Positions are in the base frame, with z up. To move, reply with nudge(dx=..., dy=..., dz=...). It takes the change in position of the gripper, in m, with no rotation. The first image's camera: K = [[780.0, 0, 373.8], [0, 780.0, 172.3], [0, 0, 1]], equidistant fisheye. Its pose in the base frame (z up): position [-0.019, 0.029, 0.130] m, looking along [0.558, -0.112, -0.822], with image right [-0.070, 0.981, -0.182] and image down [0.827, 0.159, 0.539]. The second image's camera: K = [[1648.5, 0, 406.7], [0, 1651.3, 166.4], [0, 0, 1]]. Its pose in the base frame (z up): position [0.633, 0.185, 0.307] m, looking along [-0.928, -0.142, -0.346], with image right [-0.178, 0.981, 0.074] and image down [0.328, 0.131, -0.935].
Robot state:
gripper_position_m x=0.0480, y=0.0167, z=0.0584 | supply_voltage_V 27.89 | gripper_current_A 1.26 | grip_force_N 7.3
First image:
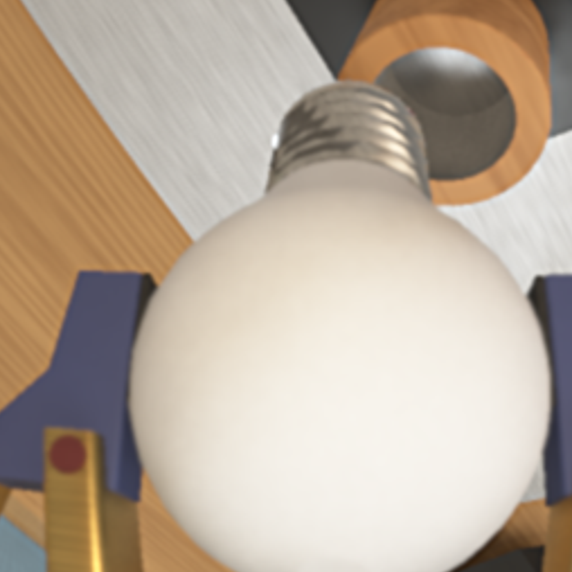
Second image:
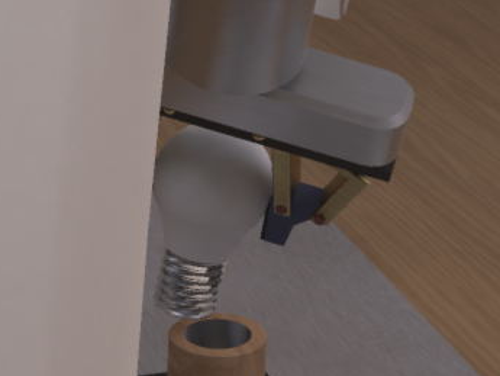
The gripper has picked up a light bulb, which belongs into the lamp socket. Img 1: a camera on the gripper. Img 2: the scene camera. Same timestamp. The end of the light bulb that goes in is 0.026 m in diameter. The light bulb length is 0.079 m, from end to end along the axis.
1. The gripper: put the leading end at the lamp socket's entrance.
nudge(dx=-0.0016, dy=0.0143, dz=-0.0111)

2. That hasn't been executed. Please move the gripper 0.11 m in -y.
nudge(dx=0.0000, dy=-0.1100, dz=0.0000)
